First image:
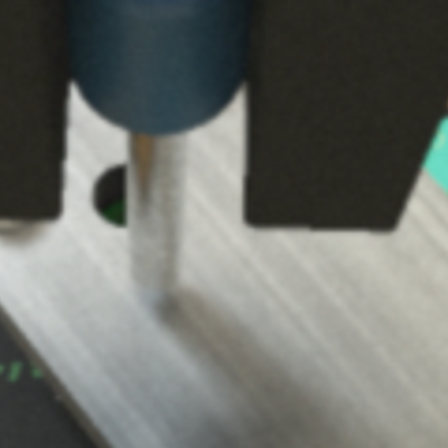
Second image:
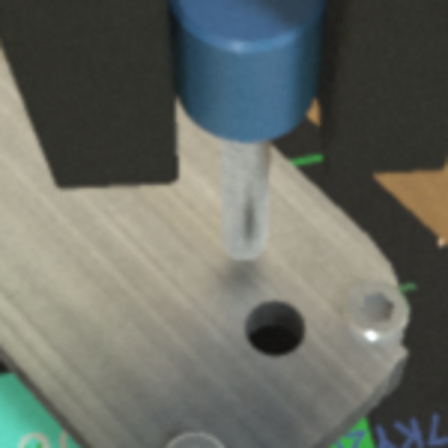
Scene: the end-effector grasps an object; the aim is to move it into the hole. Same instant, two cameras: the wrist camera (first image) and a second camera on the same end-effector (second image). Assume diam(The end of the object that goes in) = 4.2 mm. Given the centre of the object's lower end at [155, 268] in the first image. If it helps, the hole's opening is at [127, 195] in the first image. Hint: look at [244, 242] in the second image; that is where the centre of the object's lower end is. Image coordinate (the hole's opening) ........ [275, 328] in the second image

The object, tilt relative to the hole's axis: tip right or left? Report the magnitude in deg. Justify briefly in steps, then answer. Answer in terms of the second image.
Tip at [244, 242]
30 mm back along its center line: [246, 72]
If it were straight, that would be at [251, 57]
The difference has a component of 3.8 px left
At about 13.27 px/mm, that's 3.8 / 13.27 = 0.3 mm
Its top leans asin(0.3 / 30) = 1° that way, so its tip points right
Answer: right, 1°
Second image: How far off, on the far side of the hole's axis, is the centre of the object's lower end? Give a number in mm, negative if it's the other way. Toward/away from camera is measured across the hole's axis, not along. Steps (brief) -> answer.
The second image: tip at [244, 242], hole at [275, 328]
The first image: tip at [155, 268], hole at [127, 195]
Let g be the gap along the axis, d the offset away from the second image's camera, and s the offset to the right in the second image
s ≈ -3.4 mm
In the second image it looks 7.8 mm out along the axis: 0.41 g + 0.91 d + 0.03 s = 7.8
In the first image it looks -5.7 mm out along the axis: 0.44 g - 0.88 d + 0.19 s = -5.7
Solving: g = 3.1 mm, d = 7.3 mm
Answer: 7.3
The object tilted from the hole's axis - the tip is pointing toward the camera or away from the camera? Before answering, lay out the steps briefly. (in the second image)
Tip at [244, 242]
30 mm back along its center line: [246, 72]
If it were straight, that would be at [251, 57]
The difference has a component of 14.9 px toward the camera
At about 11.01 px/mm, that's 14.9 / 11.01 = 1.4 mm
Its top leans asin(1.4 / 30) = 3° that way, so its tip points away from the camera
Answer: away
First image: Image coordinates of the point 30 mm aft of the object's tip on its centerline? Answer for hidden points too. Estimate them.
[158, 49]
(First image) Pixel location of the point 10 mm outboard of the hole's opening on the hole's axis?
[123, 135]
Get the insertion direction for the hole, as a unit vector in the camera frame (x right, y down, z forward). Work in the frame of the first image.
[0.01, 0.37, 0.93]
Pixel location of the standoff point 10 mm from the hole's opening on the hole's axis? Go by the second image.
[279, 281]
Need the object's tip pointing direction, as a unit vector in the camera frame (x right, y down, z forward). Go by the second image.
[0.00, 0.41, 0.91]
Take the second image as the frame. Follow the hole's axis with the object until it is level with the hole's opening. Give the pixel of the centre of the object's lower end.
[243, 257]
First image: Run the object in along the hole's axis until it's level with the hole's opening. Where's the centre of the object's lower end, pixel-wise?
[156, 284]
